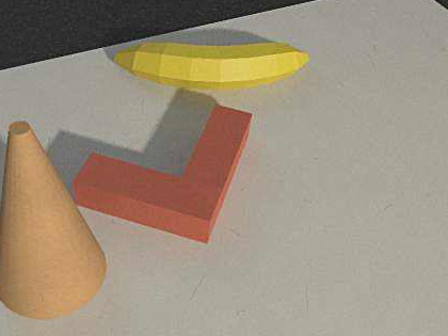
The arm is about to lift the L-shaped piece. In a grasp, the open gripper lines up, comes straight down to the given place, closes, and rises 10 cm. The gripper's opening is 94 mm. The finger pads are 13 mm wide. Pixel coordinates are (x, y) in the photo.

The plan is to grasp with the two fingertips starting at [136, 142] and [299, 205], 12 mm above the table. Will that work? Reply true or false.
true
